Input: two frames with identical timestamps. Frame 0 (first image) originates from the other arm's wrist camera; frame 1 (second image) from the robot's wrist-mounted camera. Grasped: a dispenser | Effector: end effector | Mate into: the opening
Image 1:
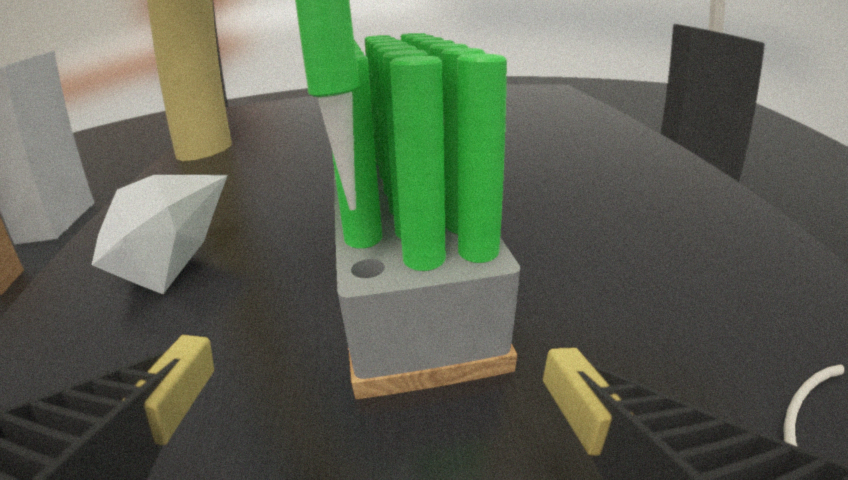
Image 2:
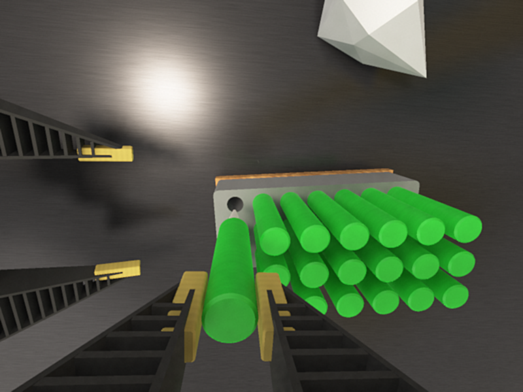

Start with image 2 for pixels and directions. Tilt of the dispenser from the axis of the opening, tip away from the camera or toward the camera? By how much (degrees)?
away, 2.4 degrees
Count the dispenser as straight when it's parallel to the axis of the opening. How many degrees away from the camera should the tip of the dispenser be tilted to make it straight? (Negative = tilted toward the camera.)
-2.4°
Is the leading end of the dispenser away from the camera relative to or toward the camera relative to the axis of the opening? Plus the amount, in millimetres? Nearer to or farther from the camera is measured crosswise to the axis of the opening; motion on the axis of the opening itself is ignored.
toward, 3 mm
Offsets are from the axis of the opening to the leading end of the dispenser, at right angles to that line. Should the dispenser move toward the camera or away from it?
away
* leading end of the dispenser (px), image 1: [352, 208]
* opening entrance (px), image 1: [367, 268]
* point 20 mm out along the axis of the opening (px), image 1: [361, 220]
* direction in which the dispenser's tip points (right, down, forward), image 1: [0.08, 0.85, 0.52]
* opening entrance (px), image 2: [235, 204]
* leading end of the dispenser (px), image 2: [234, 211]
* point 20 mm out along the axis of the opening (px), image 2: [234, 212]
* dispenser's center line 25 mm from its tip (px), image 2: [234, 222]
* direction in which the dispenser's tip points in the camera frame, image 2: [-0.08, -0.23, 0.97]
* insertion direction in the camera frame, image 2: [-0.08, -0.27, 0.96]
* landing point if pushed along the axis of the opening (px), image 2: [234, 201]
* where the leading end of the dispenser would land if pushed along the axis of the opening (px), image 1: [360, 269]
